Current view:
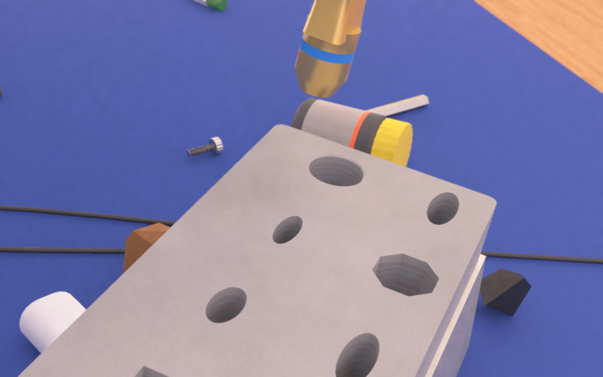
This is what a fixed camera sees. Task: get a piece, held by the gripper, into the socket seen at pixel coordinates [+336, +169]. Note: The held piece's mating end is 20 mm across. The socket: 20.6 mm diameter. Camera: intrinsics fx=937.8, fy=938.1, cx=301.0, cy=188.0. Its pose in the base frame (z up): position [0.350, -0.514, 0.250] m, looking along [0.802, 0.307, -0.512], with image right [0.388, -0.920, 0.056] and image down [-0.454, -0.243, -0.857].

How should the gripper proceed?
Tilt the piece's back end 5° left and 6° toward the camera, pivoting on its tip. Shift the piece 13 mm right and 17 mm toward the camera. Then push it straight in.

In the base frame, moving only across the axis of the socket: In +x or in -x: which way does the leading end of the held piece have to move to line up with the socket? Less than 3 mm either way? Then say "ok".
-x

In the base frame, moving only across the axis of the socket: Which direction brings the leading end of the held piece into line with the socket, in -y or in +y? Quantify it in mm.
-y, 18 mm

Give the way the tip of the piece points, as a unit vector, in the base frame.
[-0.12, 0.16, -0.98]

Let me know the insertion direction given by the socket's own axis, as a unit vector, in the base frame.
[0.00, 0.11, -0.99]

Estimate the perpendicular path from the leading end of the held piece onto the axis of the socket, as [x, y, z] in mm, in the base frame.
[-13.0, -17.5, -1.9]

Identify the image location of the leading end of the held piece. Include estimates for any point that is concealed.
[315, 90]

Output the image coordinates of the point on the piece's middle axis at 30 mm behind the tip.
[337, 14]

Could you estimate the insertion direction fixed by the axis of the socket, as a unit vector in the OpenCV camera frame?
[-0.15, 0.83, 0.54]

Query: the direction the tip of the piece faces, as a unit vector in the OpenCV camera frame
[-0.25, 0.86, 0.45]

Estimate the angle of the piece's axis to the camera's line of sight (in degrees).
69°

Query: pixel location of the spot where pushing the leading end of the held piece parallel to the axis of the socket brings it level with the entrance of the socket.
[306, 140]

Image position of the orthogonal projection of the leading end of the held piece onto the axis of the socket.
[347, 118]

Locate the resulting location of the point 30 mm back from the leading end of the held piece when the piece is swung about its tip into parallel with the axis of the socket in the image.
[329, 15]

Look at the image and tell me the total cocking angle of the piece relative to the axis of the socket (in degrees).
8°

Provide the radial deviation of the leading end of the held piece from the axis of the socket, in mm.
22 mm
